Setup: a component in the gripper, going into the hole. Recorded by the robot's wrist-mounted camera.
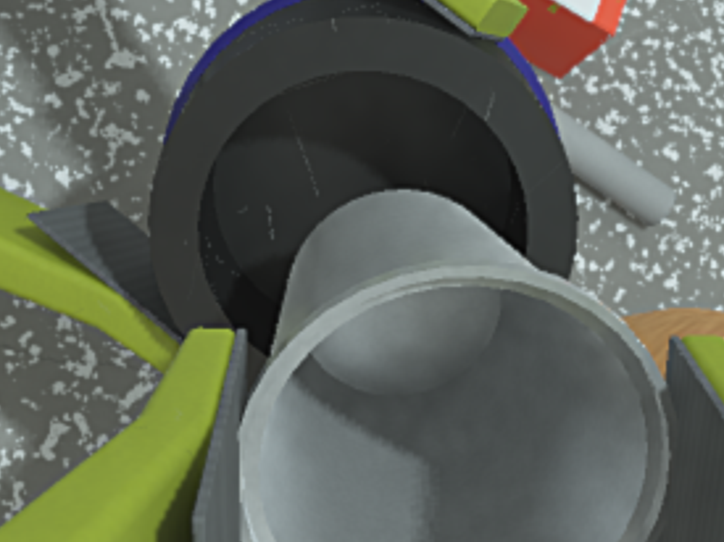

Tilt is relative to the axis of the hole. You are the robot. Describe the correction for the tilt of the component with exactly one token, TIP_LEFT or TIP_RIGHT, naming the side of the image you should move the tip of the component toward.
TIP_RIGHT

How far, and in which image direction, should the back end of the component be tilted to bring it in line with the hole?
4° to the left

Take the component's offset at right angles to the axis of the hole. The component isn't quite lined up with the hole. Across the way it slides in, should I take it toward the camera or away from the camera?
toward

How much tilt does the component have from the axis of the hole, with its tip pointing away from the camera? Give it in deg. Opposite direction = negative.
1

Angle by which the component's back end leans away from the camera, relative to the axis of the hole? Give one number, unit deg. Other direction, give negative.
-1

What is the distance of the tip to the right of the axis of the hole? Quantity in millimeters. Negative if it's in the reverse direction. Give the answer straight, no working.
4.1

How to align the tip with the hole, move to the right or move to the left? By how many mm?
Left, 4.1 mm
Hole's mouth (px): [363, 237]
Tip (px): [398, 298]
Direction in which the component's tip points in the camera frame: [-0.07, -0.40, 0.91]
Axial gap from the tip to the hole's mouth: 3.5 mm
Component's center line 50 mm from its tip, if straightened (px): [416, 493]
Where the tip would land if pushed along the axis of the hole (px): [397, 288]
